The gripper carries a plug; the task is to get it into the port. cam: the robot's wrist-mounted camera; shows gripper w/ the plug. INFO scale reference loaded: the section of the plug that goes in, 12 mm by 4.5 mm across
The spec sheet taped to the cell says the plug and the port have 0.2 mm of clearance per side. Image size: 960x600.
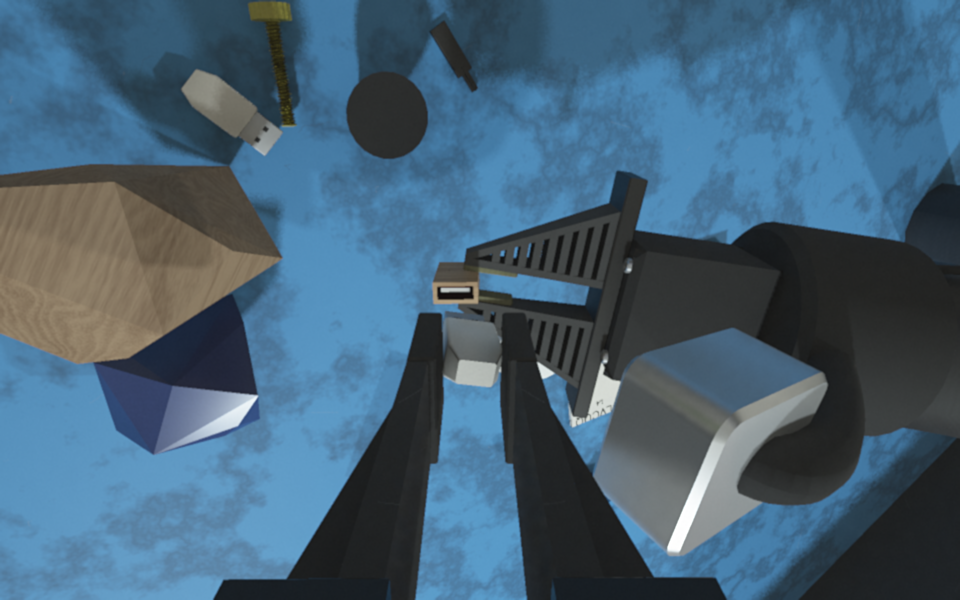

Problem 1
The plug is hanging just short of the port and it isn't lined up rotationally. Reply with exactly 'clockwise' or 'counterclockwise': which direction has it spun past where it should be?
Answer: clockwise

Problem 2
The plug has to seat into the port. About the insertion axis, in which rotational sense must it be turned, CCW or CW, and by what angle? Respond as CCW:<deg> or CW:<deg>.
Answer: CCW:12

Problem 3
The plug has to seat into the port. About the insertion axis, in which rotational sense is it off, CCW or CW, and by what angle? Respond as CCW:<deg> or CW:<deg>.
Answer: CW:12

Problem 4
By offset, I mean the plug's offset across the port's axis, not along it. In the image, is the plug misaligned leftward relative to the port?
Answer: No

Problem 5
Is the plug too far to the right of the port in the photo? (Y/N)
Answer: Y

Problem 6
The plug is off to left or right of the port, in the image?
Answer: Right

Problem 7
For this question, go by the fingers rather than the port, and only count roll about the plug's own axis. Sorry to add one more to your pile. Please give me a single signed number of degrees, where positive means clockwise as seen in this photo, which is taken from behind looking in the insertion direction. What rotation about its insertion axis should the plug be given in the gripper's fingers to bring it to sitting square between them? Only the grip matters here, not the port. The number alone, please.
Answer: -10

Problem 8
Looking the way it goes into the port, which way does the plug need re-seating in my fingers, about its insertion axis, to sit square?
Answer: Counterclockwise

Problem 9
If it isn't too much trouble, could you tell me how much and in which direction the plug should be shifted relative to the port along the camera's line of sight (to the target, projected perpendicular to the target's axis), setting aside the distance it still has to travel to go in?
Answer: 1.8 mm toward the camera

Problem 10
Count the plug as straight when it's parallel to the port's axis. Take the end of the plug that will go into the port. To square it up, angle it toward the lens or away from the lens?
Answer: Toward the lens

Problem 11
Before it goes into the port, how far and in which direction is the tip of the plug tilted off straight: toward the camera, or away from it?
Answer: 2° away from the camera

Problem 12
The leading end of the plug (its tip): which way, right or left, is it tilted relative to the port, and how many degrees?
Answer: Left, 8°
